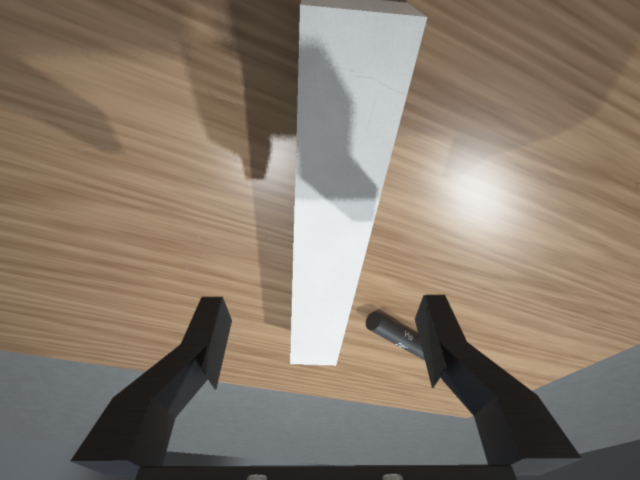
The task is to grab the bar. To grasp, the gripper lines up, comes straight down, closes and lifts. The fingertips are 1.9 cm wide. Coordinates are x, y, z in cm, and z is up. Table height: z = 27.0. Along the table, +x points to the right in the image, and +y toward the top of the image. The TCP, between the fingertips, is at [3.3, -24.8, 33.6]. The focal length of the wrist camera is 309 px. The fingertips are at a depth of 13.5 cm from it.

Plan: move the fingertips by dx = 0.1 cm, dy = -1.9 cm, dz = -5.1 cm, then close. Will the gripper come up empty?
No.
